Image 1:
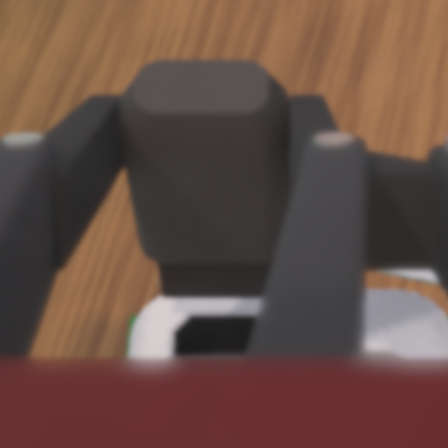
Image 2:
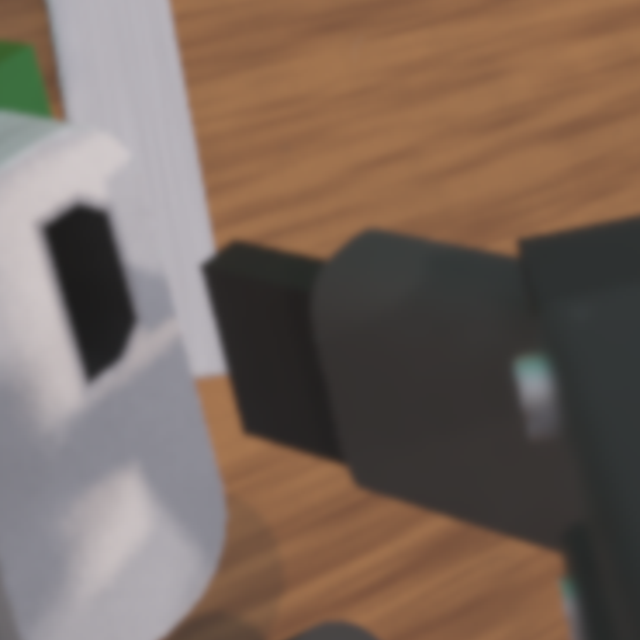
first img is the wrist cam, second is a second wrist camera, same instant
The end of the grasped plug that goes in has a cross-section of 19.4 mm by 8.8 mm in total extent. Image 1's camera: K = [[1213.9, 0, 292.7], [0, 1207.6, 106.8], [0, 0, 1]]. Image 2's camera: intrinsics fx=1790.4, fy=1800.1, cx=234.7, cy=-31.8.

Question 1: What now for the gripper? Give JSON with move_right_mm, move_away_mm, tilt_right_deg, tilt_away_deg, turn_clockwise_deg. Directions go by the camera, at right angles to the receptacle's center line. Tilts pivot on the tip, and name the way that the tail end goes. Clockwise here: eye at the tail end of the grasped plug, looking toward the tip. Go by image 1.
{"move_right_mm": 0.0, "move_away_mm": 0.2, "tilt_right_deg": 0, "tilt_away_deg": 0, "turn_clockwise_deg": 0}
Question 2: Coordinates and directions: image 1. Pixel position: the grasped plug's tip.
[219, 277]
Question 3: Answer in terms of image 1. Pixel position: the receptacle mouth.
[225, 336]
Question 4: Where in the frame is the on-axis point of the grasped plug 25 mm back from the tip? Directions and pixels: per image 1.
[212, 200]
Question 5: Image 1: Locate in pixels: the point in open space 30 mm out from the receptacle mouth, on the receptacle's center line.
[217, 256]
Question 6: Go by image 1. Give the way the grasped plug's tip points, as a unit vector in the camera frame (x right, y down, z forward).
[0.00, 0.61, 0.79]
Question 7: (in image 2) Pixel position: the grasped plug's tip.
[247, 327]
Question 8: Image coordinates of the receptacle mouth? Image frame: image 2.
[94, 286]
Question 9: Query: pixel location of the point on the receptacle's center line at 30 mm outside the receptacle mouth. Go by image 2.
[302, 340]
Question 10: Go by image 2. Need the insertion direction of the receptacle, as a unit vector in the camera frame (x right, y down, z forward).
[-0.73, -0.06, 0.68]
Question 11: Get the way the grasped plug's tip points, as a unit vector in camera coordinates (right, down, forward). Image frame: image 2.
[-0.73, -0.06, 0.68]
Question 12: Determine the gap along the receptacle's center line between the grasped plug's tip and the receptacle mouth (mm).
22.9
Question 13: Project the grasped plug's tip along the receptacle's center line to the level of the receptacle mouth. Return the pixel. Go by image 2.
[92, 286]
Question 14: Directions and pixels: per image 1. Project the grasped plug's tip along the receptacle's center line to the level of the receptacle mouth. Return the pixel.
[225, 337]
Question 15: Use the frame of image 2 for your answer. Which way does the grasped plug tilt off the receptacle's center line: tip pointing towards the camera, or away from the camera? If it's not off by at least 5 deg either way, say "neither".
neither
